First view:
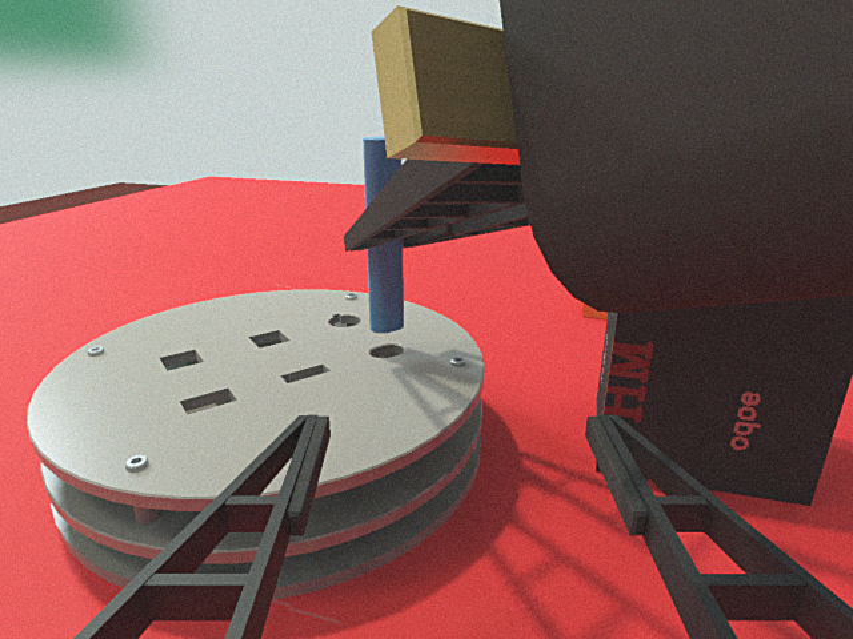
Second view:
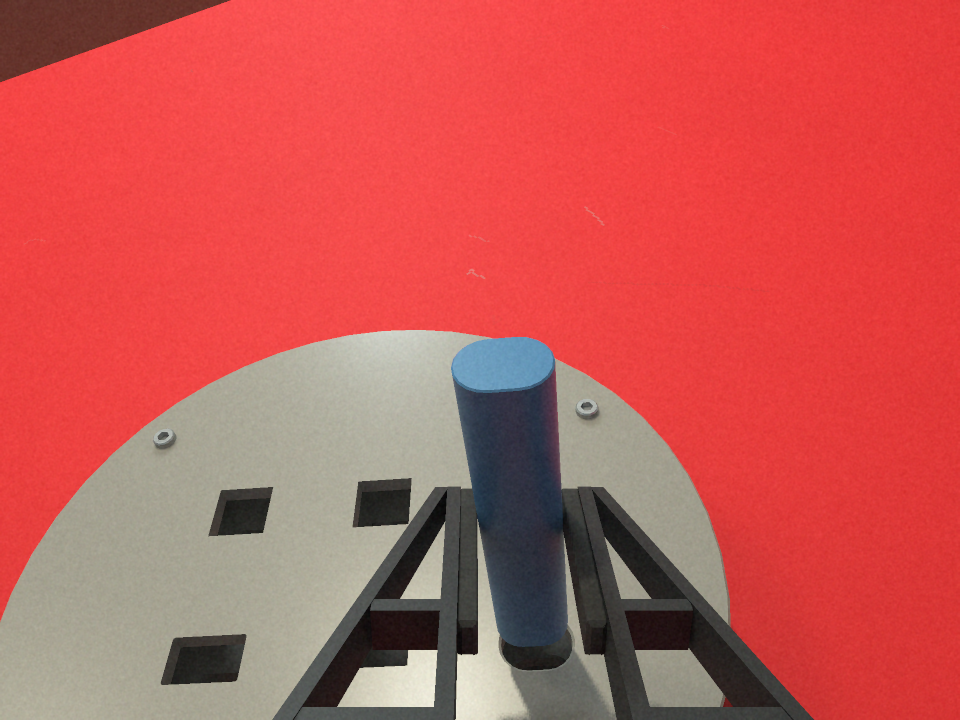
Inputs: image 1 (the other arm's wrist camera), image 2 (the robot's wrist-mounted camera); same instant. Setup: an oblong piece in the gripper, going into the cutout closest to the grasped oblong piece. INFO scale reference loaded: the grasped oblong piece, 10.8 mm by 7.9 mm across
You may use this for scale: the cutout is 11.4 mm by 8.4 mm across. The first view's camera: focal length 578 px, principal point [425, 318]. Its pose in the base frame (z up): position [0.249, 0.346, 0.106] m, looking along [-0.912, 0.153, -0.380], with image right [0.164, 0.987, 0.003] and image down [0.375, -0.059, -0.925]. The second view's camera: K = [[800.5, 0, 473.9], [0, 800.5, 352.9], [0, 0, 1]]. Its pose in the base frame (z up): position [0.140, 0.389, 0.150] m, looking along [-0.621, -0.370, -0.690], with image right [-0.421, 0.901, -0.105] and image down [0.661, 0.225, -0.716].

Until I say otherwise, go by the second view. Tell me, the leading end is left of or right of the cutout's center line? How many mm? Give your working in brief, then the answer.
Leading end at [532, 621], cutout at [536, 642]
Gap along the axis ≈ 8.1 mm
Pushed straight in, it lands at [534, 646]
Its miss has a component of 2.1 px left
Scale that way ≈ 6.32 px/mm
Offset = 2.1 / 6.32 = 0.3 mm
So: 0.3 mm left

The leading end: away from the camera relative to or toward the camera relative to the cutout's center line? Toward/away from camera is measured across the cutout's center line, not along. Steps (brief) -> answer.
The second view: leading end at [532, 621], cutout at [536, 642]
The first view: leading end at [386, 327], cutout at [387, 350]
Let g be the gap along the axis, d the offset away from the second view's camera, and s the offset to the right in the second view
s ≈ -0.3 mm
In the second view it looks 3.0 mm out along the axis: 0.44 g + 0.9 d = 3.0
In the first view it looks 7.0 mm out along the axis: 0.9 g + 0.36 d + 0.24 s = 7.0
Solving: g = 8.1 mm, d = -0.6 mm
So: toward

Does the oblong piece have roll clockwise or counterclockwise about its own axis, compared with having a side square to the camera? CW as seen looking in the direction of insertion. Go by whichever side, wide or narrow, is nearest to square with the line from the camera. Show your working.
Across its leading end, its midline runs from [496, 623] to [567, 620]
Square to the camera, that would run from [496, 625] to [567, 618]
So it's rolled about 3° clockwise
So: clockwise

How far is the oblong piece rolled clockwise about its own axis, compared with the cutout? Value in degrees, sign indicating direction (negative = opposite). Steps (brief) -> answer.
Across its leading end, its midline runs from [496, 623] to [567, 620]
Matched to the cutout, that would run from [496, 623] to [567, 620]
So it's rolled about 0°
So: 0
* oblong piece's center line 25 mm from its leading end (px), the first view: [385, 247]
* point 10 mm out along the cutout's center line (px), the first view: [386, 320]
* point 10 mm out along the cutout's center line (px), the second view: [533, 611]
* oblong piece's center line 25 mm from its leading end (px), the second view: [521, 528]
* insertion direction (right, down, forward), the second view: [0.10, 0.72, 0.69]
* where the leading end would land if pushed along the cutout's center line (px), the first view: [387, 351]

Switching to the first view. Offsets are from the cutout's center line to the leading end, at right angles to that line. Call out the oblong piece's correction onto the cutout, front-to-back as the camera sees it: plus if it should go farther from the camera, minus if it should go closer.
+0.7 mm

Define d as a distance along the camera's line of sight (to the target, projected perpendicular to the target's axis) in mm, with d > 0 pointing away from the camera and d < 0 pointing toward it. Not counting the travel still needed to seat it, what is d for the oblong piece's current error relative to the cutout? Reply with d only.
-0.7
